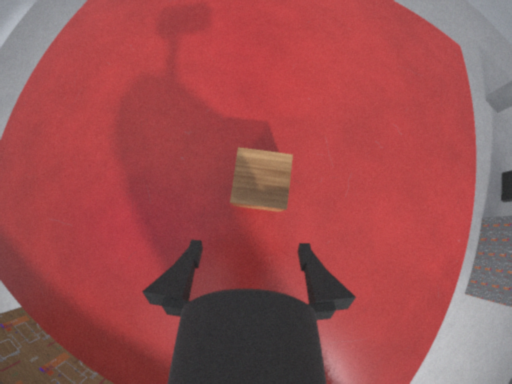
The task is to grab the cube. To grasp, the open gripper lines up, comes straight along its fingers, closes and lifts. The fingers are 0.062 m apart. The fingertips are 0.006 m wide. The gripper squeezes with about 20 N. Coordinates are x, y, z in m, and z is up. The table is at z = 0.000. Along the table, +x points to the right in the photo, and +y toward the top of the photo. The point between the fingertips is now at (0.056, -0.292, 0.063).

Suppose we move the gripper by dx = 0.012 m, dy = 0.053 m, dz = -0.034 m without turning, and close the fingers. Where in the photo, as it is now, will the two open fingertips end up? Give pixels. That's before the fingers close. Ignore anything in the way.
(226, 173) and (302, 176)

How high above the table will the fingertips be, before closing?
0.029 m

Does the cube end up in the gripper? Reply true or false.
true

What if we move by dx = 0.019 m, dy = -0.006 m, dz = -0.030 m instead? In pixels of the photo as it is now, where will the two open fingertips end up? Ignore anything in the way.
(235, 248) and (313, 249)

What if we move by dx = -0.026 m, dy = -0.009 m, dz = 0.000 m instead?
(165, 255) and (257, 261)
